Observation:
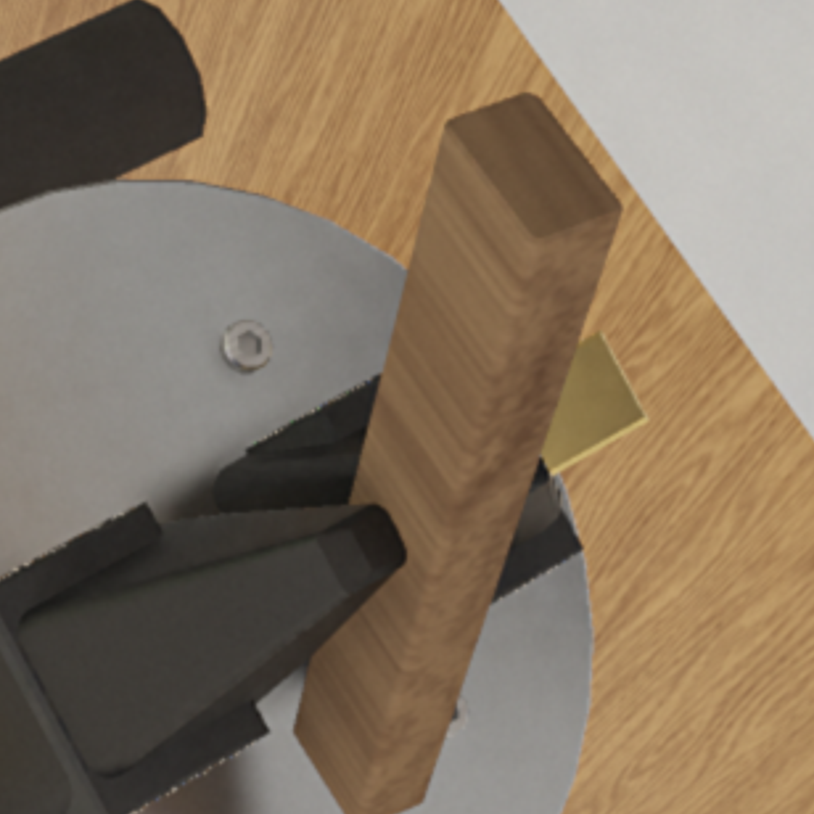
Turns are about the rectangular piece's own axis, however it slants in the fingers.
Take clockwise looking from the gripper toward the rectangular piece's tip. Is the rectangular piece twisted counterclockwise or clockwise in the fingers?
counterclockwise
